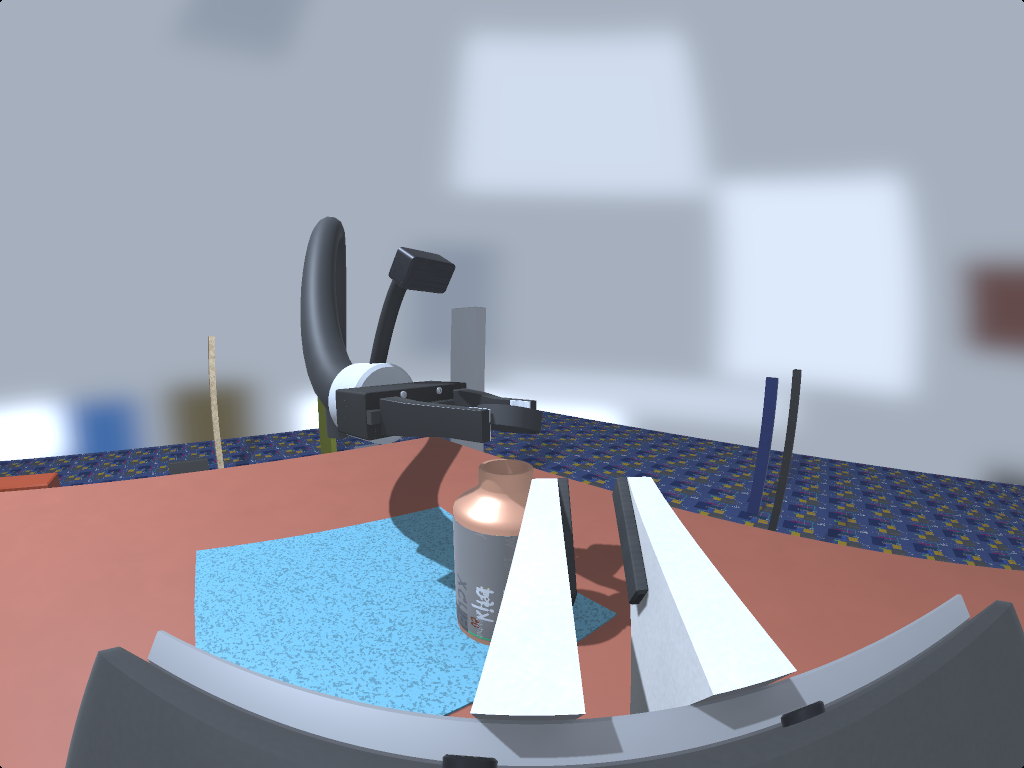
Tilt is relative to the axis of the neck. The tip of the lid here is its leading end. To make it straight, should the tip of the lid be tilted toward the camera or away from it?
The tip should be tilted 18° away from the camera.
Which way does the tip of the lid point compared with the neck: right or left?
Left
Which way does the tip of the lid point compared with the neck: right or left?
Left
